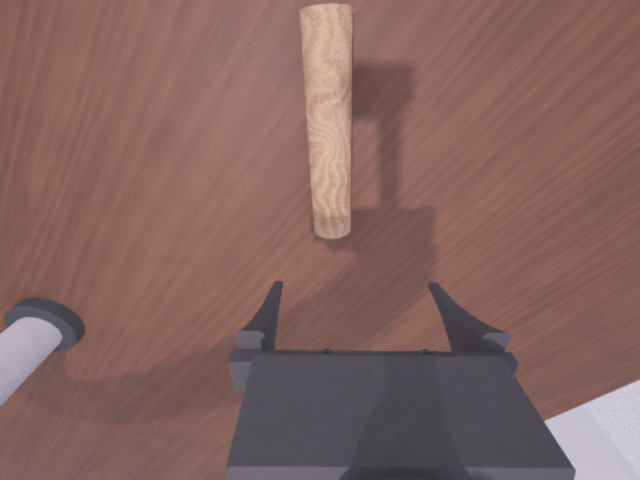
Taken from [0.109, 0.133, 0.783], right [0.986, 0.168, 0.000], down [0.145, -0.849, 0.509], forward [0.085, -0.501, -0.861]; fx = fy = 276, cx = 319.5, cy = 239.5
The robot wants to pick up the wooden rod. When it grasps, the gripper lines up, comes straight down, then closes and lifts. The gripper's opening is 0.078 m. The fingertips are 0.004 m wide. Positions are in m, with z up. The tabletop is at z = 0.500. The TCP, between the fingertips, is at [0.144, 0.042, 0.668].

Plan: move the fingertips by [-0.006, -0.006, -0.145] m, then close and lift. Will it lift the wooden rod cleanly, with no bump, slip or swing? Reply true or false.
true

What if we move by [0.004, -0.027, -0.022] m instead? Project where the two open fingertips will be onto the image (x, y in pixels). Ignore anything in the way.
[288, 295] and [407, 296]

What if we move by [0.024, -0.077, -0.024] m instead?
[307, 345] and [410, 346]

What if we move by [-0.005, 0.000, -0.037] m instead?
[281, 245] and [401, 246]

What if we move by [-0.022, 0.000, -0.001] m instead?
[242, 277] and [389, 278]
